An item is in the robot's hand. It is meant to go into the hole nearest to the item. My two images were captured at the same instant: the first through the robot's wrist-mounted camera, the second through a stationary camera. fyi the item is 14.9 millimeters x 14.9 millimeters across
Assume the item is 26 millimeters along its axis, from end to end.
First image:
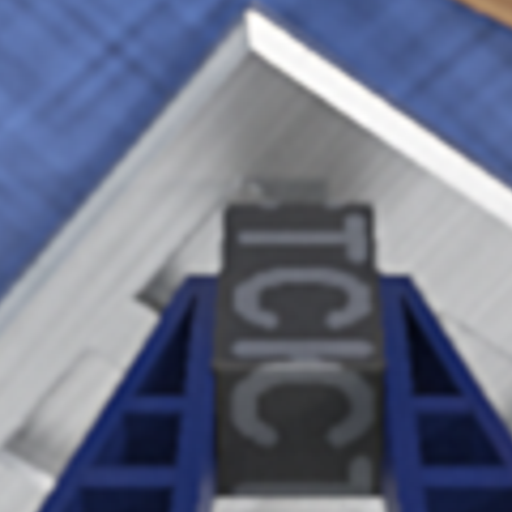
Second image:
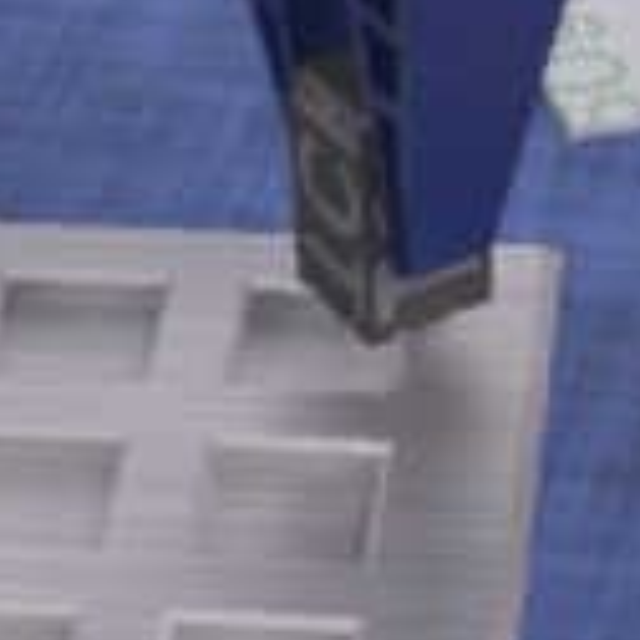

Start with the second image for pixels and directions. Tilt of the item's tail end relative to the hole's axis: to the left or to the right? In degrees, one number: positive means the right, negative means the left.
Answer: 0
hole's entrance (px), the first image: (257, 285)
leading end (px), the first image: (298, 263)
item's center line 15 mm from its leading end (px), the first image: (298, 354)
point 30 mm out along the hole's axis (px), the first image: (250, 476)
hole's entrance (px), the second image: (321, 333)
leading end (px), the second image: (394, 290)
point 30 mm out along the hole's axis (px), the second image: (310, 96)
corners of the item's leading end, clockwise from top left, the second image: (297, 279), (416, 233), (492, 302), (370, 351)
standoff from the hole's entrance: 5.7 mm
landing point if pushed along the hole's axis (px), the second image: (395, 333)
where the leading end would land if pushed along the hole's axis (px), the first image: (298, 233)
